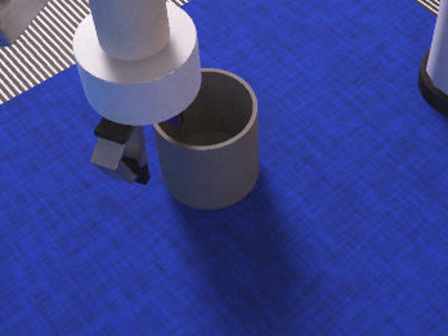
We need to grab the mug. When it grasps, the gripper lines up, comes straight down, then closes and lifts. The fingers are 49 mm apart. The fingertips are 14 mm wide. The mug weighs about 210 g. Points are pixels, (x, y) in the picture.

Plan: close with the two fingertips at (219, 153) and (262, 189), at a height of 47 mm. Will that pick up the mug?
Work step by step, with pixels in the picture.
Way in: clear.
The fingers overlap it by 34 mm from their tips.
Width at the pads: 5 mm
Once gripped, the pads press on it about 5° from head-on.
Weight: about 210 g
Center of mass: (204, 140), 45 mm horizontally from the middle of where it's gripped
The pads can hold that.
Answer: Yes
